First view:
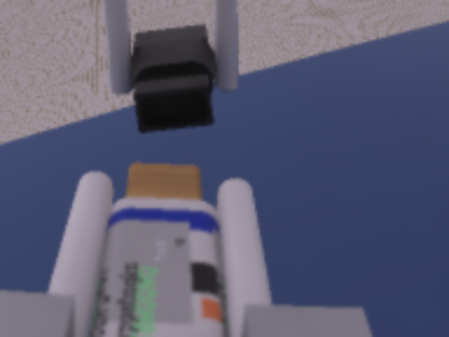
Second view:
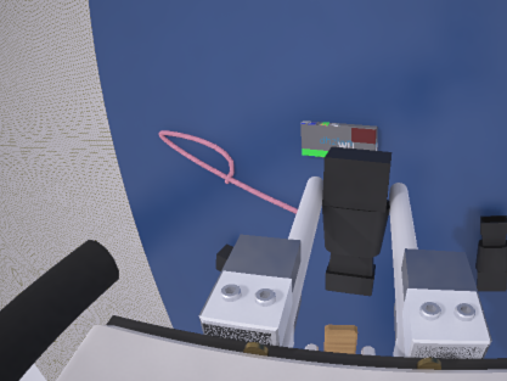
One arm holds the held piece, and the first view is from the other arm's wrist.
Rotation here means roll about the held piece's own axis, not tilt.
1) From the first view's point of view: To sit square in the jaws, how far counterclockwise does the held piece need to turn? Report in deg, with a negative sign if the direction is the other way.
-5
